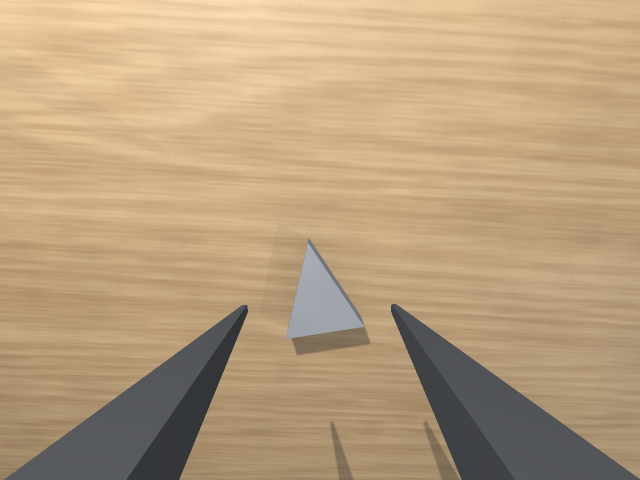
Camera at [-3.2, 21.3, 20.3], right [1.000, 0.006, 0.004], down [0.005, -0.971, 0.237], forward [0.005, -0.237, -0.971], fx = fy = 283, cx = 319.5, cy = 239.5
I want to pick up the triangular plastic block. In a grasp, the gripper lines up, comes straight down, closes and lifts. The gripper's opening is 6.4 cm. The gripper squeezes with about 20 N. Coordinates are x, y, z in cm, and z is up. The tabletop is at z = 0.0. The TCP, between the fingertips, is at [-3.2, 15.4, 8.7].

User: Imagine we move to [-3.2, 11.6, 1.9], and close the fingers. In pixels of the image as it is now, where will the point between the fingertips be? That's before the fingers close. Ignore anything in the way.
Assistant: [318, 311]

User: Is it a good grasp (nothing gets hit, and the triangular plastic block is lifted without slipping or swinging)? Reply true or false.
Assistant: false

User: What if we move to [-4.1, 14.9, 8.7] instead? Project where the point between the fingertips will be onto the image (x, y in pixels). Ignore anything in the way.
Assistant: [298, 316]

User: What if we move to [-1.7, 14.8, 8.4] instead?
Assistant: [350, 315]

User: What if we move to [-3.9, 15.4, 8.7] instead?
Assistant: [301, 307]

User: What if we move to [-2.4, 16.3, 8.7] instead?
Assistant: [336, 287]
